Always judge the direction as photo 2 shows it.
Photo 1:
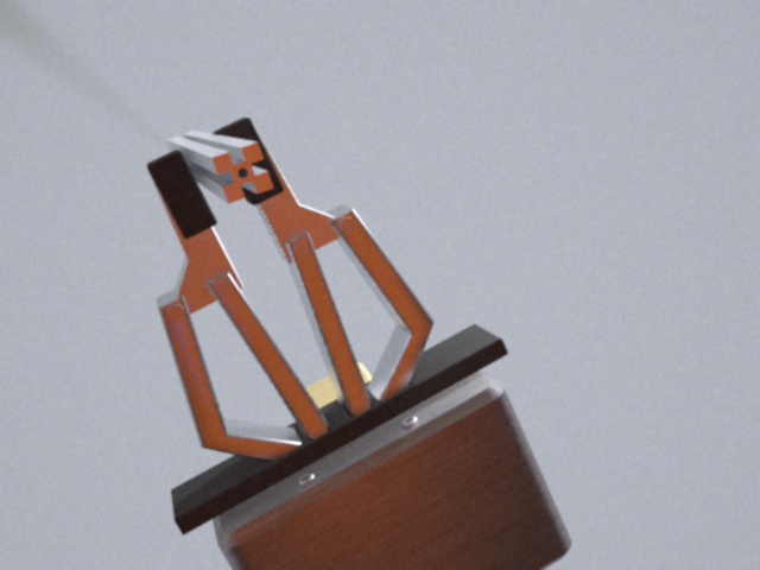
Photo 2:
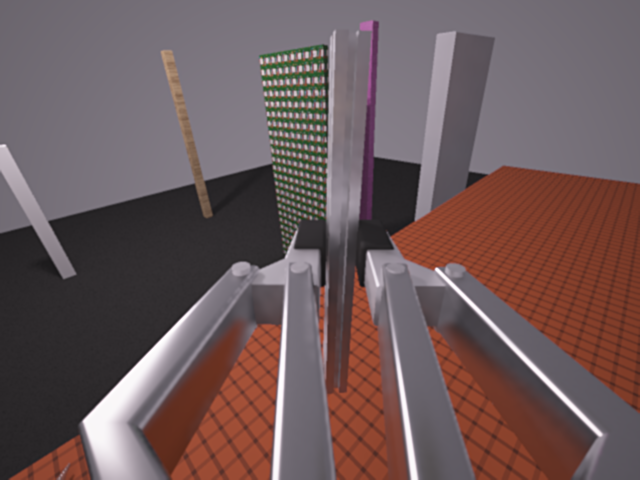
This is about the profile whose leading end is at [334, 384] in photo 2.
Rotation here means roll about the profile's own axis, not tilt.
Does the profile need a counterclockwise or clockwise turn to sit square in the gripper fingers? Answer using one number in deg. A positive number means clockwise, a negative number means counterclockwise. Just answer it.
7
